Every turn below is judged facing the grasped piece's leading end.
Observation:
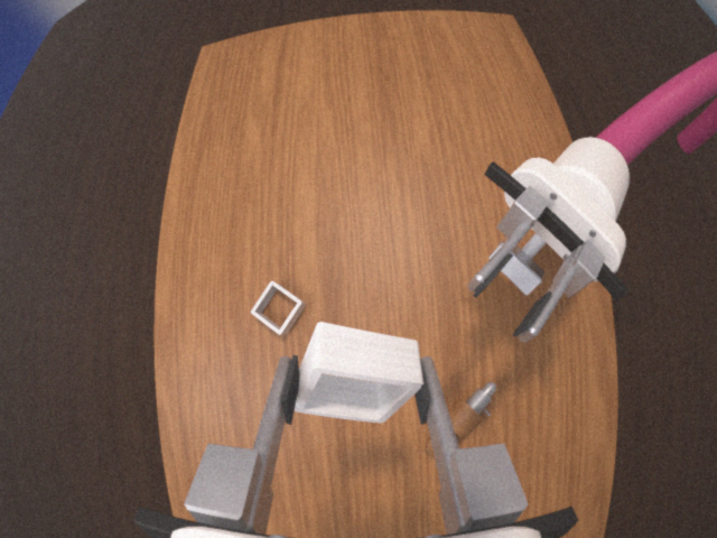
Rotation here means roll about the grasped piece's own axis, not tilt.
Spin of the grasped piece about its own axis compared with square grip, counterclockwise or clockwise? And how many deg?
counterclockwise, 18°
